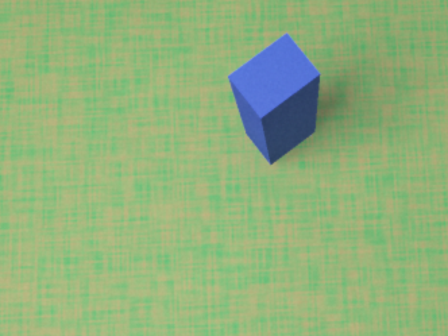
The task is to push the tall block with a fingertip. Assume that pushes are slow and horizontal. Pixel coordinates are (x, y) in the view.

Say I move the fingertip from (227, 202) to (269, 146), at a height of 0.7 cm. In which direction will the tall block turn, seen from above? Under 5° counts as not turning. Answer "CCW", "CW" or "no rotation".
no rotation

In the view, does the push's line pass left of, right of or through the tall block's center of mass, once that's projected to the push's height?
Through it

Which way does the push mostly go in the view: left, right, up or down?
up
